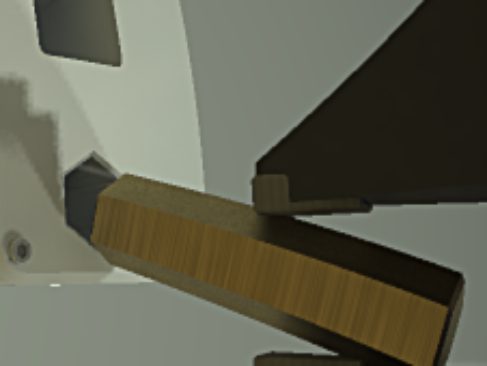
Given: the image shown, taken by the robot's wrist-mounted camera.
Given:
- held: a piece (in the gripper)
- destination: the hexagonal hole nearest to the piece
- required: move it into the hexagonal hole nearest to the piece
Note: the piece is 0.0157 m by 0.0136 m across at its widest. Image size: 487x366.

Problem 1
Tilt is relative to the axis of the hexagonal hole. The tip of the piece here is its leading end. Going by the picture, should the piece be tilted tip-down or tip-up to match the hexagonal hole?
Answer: tip-down
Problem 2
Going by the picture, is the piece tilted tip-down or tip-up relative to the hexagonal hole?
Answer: tip-up
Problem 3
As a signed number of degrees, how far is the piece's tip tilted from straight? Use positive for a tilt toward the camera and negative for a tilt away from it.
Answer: +11°
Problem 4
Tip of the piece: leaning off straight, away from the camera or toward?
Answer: Toward
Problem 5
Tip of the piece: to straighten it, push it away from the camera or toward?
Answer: Away
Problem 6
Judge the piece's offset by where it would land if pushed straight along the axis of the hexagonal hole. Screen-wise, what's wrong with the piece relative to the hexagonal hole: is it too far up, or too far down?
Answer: It's too far down on the screen.
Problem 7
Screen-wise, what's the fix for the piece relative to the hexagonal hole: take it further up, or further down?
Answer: Take it further up on the screen.
